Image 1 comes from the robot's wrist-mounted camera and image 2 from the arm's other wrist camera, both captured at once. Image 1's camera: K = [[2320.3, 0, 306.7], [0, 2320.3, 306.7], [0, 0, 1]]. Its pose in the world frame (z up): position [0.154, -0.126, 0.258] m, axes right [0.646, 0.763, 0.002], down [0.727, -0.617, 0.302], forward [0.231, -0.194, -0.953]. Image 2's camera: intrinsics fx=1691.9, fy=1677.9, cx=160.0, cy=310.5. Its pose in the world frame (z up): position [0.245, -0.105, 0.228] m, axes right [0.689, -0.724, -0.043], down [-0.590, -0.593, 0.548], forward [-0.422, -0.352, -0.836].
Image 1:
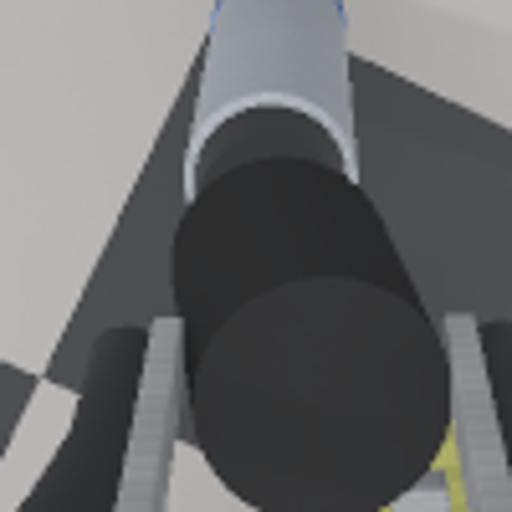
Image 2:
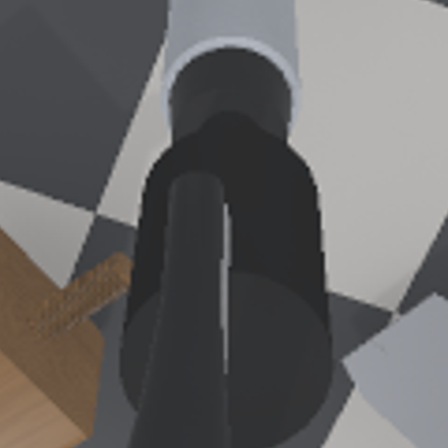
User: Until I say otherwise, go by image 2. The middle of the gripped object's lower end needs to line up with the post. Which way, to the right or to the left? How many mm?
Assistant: 0 mm
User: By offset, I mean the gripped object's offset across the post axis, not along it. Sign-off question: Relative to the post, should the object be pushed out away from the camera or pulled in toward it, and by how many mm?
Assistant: Out away from the camera, 1 mm
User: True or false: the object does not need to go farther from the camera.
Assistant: False
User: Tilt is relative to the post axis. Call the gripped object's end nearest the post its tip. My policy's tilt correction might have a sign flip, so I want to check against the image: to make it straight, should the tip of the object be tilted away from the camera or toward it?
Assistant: The tip should be tilted toward the camera.
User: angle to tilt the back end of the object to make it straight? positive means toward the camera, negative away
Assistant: -5.6°
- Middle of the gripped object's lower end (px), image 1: [280, 262]
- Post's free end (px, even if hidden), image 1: [268, 223]
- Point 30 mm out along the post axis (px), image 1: [261, 345]
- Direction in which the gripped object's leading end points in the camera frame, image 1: [-0.10, -0.31, 0.95]
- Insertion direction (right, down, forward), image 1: [0.00, -0.30, 0.95]
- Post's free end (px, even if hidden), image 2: [229, 165]
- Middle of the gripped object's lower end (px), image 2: [230, 205]
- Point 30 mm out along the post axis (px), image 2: [226, 338]
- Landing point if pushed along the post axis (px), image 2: [231, 155]
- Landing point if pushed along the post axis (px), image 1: [281, 226]
